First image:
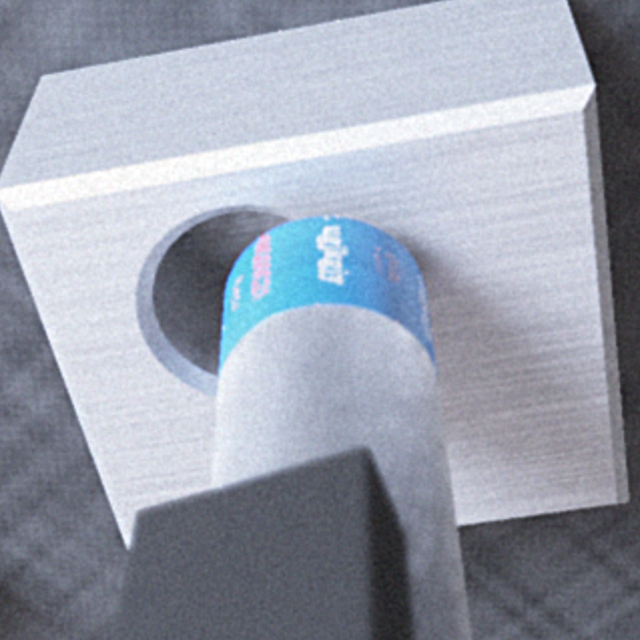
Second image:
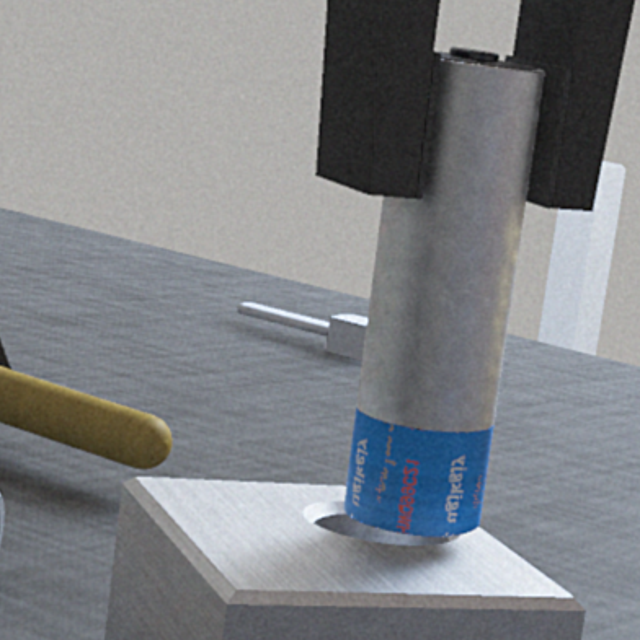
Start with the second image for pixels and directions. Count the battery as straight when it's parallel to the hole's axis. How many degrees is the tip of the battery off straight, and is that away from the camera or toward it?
2°, away from the camera
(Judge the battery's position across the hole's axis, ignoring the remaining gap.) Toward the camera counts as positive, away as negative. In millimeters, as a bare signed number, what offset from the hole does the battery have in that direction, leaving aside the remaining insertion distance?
7.3
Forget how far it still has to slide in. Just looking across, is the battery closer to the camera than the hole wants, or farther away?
closer
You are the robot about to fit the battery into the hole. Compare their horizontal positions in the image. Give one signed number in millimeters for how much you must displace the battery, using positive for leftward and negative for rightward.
+4.3 mm
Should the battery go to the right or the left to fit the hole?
It should go to the left.
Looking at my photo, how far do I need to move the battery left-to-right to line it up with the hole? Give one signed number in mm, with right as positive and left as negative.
-4.3 mm
